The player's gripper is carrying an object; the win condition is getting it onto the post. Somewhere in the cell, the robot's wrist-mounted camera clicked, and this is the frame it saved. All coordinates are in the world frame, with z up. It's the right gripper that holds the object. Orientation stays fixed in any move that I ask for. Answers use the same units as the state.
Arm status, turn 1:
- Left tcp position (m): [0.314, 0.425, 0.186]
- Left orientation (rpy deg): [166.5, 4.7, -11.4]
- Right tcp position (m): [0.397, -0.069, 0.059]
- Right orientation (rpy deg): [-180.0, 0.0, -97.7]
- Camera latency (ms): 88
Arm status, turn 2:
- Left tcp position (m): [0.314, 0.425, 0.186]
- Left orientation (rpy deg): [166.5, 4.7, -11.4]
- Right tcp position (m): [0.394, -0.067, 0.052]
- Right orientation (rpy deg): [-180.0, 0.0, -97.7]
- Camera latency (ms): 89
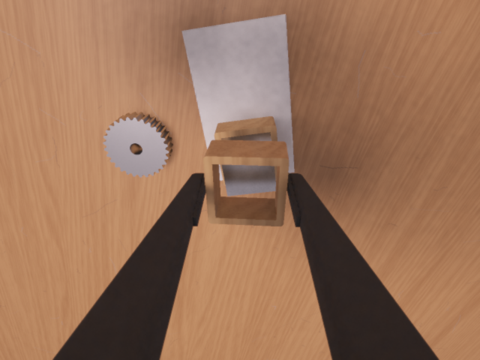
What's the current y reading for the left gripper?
0.425 m
